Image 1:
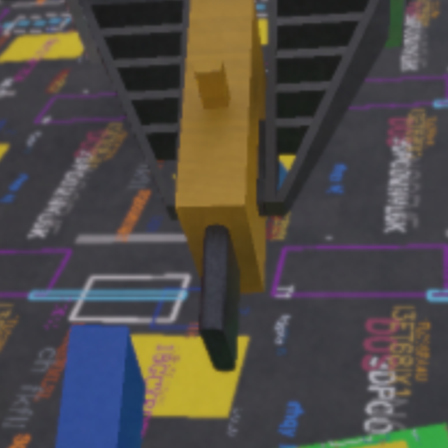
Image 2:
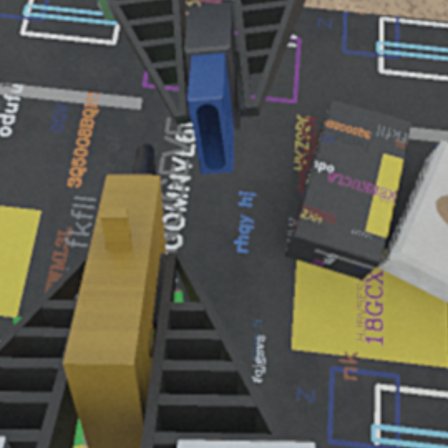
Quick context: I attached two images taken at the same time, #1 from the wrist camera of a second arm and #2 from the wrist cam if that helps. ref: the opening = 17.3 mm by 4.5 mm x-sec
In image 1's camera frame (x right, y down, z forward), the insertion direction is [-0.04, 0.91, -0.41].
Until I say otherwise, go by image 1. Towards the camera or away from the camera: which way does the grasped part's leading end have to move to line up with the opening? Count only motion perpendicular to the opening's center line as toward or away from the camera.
Towards

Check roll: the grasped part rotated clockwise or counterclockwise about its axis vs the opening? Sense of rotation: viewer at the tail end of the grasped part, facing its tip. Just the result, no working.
Clockwise

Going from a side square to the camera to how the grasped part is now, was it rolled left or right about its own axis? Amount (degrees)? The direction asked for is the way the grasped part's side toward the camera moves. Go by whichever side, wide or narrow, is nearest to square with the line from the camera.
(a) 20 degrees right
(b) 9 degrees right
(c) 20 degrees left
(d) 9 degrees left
d

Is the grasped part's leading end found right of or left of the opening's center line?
Right

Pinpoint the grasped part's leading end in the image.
(218, 351)

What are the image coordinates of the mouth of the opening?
(111, 355)

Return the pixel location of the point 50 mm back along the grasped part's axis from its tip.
(232, 63)

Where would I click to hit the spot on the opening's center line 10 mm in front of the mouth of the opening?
(118, 287)

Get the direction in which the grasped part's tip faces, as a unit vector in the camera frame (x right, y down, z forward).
[-0.04, 0.91, -0.41]

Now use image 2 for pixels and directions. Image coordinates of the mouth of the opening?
(211, 138)

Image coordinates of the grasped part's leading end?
(148, 172)

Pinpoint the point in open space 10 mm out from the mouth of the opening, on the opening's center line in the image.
(209, 170)

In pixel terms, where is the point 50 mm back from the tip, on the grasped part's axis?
(112, 396)

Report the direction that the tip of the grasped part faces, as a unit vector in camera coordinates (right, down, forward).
[0.02, -0.64, 0.77]

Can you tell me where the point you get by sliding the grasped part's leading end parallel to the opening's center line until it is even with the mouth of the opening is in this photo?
(149, 162)

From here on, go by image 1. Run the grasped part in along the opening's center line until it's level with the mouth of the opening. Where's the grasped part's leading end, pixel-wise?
(217, 373)
